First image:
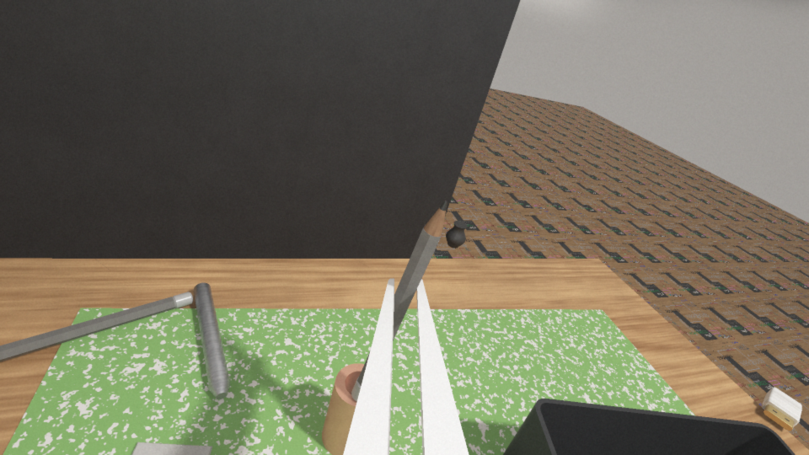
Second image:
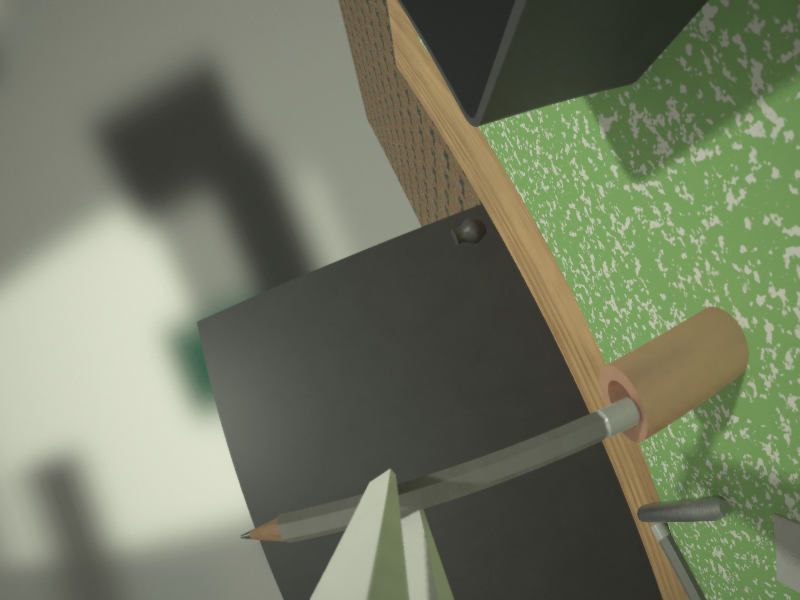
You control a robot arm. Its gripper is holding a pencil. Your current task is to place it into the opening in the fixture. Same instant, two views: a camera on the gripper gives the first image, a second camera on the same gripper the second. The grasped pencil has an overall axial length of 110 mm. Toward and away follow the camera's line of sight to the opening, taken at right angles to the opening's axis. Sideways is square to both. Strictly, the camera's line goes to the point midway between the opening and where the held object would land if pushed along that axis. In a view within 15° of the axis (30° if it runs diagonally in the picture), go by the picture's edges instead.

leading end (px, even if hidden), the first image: (359,395)
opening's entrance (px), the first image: (360,384)
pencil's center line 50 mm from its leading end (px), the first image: (392,322)
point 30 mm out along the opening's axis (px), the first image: (373,341)
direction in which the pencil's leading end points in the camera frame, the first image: [-0.33, 0.81, 0.48]
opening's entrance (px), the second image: (622,404)
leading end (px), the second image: (633,409)
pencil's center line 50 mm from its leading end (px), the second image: (461,480)
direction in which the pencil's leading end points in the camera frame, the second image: [0.95, -0.30, 0.04]
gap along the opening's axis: 0.4 mm
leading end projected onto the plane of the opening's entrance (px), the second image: (634,409)
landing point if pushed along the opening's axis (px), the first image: (359,396)

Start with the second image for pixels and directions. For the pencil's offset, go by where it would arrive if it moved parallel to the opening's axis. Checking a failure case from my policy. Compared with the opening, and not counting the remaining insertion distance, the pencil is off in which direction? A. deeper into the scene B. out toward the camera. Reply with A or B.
B

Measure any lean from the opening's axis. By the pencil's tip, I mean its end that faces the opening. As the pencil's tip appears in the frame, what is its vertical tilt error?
Tip tilted down

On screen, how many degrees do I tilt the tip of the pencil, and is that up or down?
4°, up

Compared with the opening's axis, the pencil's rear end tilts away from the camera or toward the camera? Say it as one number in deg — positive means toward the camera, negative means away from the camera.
3
